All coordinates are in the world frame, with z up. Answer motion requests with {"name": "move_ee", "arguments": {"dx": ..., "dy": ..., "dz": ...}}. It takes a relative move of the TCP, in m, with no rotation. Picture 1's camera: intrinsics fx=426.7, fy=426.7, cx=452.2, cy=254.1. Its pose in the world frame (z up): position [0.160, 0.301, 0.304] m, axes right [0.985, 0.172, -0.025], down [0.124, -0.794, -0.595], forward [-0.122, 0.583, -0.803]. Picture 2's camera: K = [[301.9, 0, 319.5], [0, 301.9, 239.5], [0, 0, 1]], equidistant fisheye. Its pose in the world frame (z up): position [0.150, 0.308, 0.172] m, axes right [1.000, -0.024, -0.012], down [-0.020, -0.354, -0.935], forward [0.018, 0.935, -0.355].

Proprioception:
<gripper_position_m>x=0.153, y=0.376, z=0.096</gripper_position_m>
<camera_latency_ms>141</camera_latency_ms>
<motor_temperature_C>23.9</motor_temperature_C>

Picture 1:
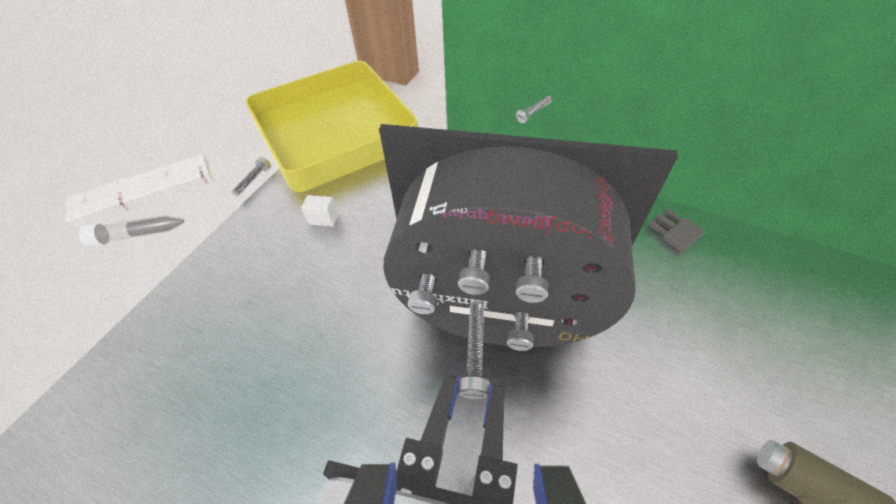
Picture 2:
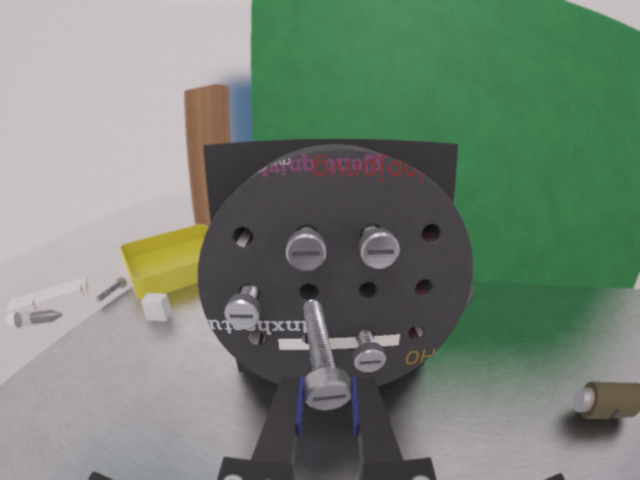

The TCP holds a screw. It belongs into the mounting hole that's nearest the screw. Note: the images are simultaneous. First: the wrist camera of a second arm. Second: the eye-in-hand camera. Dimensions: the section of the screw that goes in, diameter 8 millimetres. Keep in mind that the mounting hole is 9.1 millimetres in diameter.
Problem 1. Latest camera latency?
141 ms
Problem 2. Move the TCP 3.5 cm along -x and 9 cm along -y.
{"name": "move_ee", "arguments": {"dx": -0.035, "dy": -0.090, "dz": 0.000}}
